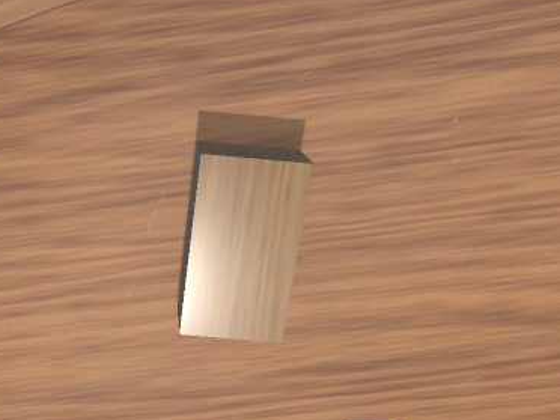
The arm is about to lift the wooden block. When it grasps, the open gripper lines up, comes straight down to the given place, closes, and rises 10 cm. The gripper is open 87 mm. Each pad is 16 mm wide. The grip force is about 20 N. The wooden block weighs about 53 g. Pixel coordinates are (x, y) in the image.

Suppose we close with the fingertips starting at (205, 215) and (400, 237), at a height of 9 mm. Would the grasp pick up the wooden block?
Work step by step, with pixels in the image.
Way in: a finger hits the wooden block at (204, 243).
Answer: No
